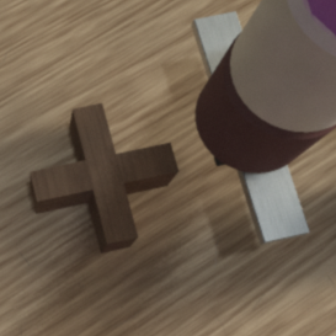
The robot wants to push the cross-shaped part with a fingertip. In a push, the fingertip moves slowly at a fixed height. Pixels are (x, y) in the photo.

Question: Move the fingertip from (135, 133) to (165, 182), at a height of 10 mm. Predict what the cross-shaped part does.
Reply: It slides, and turns clockwise by about 30° (seen from above).
